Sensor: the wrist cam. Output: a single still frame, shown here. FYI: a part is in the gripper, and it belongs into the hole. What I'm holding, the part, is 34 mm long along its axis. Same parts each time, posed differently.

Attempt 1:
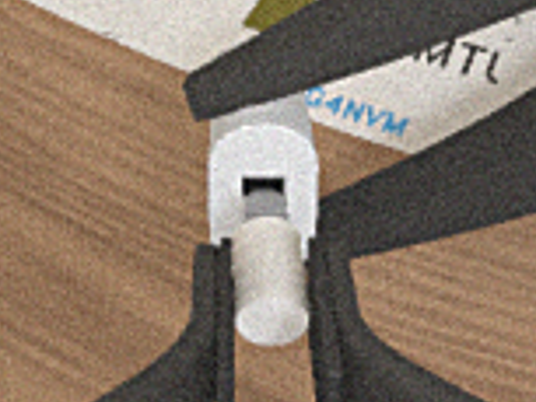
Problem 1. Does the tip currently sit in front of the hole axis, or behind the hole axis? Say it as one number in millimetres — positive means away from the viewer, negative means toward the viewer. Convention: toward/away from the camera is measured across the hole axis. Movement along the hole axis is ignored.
0
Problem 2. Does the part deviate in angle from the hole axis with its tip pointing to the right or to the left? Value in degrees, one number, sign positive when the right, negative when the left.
0.0
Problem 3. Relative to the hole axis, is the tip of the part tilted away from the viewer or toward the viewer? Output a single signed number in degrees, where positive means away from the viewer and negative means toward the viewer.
0.0
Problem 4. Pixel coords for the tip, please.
[264, 195]
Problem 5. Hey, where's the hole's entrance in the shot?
[263, 187]
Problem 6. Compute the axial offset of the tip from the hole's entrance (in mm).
3

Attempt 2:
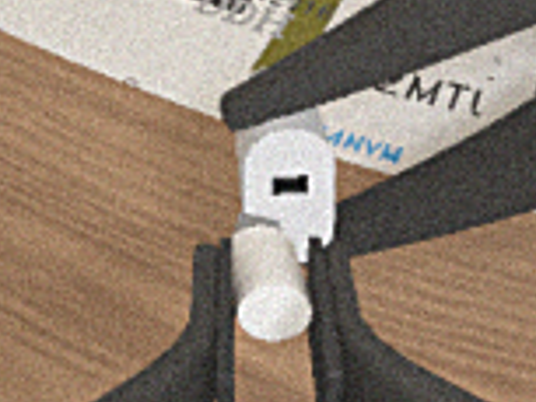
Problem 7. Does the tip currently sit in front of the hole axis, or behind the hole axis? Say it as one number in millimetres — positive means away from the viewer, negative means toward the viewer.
-10
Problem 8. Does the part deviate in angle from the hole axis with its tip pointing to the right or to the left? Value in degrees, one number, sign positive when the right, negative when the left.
-2.5
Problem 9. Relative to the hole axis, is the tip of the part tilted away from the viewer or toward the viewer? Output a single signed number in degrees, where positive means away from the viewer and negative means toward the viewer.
5.3
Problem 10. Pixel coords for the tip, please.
[253, 219]
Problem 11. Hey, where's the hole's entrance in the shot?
[290, 185]
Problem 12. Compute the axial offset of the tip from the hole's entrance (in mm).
29

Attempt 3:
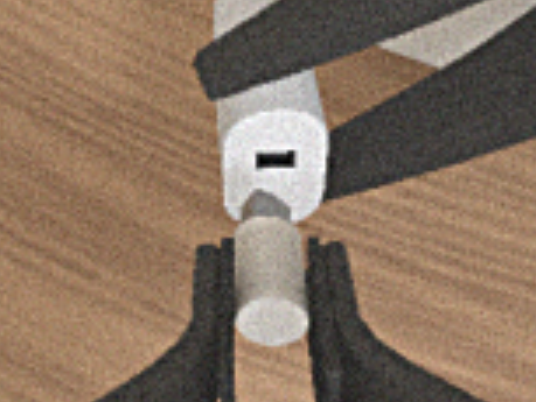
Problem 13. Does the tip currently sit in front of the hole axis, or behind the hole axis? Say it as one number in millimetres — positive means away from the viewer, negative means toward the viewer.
-3
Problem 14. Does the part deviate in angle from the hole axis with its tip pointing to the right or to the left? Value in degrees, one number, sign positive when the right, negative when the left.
1.9
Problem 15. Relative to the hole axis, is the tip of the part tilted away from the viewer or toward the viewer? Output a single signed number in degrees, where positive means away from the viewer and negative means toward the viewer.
16.9
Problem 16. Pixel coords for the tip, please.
[264, 195]
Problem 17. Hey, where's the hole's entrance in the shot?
[276, 160]
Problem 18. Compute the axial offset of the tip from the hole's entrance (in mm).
11

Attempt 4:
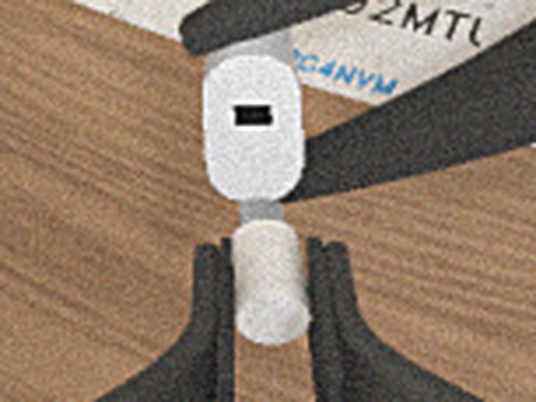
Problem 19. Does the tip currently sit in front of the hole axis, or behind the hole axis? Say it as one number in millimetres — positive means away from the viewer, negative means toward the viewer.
7
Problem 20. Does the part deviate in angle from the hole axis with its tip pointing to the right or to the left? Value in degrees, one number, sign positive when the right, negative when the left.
-1.5
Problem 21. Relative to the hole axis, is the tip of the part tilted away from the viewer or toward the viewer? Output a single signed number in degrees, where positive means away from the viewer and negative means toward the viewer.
1.4
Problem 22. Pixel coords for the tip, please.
[260, 202]
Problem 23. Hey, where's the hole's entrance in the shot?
[253, 115]
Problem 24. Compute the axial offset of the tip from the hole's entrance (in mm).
22

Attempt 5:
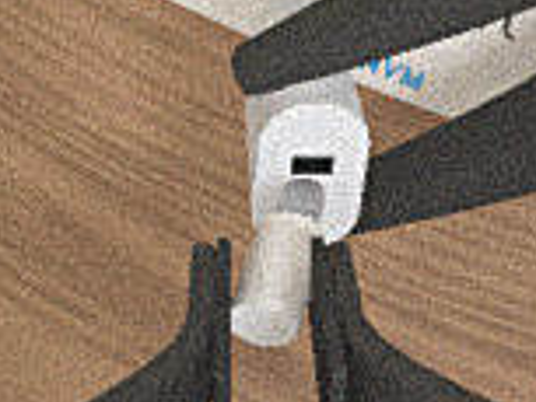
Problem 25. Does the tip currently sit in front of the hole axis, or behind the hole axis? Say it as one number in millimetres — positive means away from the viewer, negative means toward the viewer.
2
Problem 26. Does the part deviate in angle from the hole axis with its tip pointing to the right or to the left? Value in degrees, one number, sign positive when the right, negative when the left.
15.6
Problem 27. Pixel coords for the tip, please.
[307, 182]
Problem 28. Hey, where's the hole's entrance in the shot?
[312, 165]
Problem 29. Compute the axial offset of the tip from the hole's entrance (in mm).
2

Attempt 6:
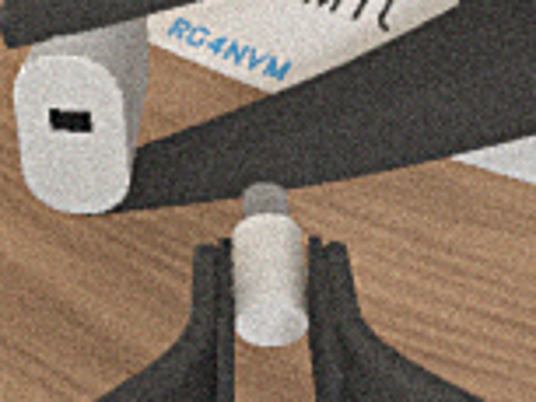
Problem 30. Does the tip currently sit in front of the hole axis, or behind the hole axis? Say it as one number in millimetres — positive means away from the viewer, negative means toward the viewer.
7
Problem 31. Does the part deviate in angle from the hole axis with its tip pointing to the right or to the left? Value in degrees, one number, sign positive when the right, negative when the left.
0.0
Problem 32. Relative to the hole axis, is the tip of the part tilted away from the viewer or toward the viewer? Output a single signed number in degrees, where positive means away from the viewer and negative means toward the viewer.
-0.3
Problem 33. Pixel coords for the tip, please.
[264, 187]
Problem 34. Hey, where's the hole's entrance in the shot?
[70, 121]
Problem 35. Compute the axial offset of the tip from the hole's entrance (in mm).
2

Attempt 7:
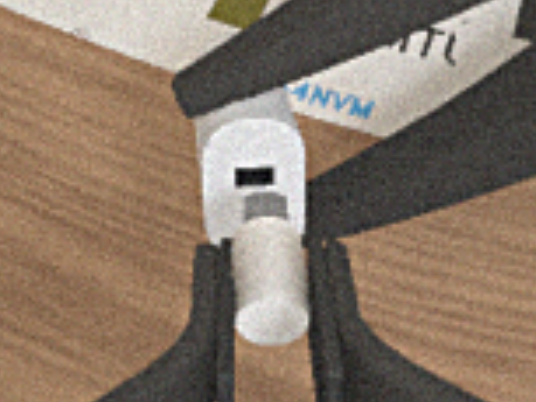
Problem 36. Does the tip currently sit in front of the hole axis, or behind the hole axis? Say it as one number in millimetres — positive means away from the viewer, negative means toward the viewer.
-3
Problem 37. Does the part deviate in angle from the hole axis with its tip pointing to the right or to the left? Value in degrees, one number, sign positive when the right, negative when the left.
4.6
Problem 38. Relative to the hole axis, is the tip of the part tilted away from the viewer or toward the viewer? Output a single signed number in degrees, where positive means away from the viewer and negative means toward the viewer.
2.0
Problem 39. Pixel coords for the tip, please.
[264, 195]
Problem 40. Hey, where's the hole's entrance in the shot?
[255, 177]
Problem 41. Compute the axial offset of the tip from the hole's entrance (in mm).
11

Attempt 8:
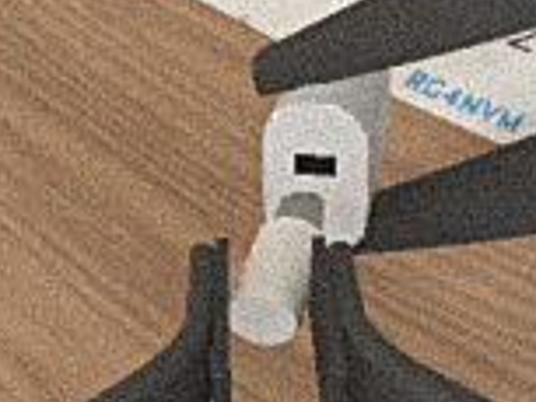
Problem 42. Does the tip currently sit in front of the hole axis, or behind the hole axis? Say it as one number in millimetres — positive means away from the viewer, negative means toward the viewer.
2
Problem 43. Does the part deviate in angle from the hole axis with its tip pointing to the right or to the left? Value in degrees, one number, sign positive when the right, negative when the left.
0.0
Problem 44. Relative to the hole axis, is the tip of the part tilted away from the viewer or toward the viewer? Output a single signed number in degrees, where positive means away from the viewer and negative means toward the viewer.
0.0
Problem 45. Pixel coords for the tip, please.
[308, 196]
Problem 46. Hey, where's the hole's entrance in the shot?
[315, 165]
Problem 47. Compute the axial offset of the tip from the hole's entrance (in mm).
7
